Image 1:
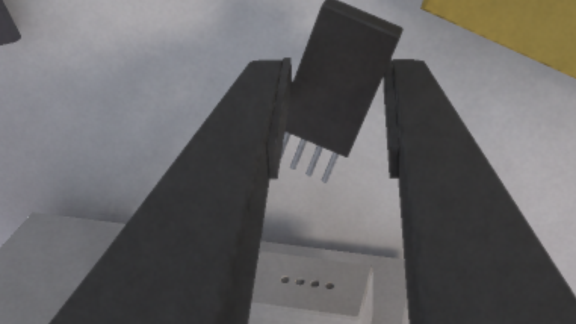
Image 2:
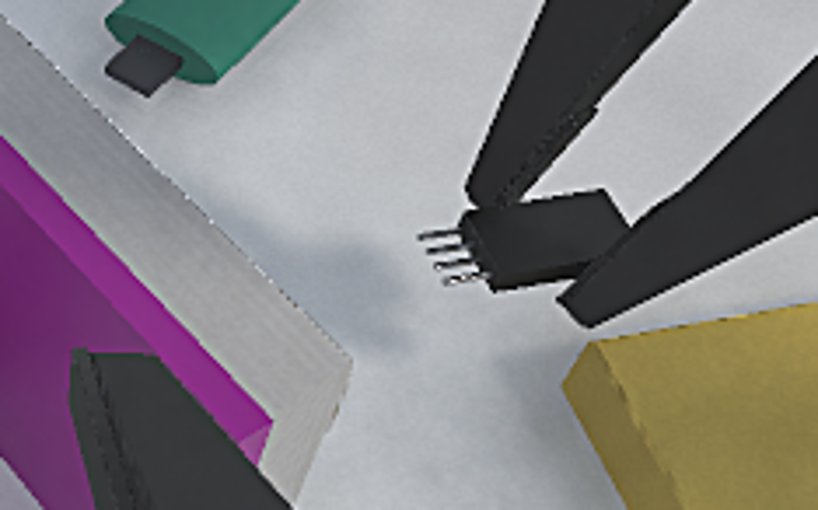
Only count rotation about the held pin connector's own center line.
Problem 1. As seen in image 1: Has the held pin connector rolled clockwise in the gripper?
Yes
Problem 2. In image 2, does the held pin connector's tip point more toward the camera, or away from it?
Toward
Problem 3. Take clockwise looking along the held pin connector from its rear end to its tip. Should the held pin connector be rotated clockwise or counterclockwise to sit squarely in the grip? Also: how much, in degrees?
Counterclockwise, 11.7°
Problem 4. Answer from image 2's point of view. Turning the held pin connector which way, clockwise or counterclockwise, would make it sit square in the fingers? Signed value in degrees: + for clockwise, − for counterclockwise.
11.7
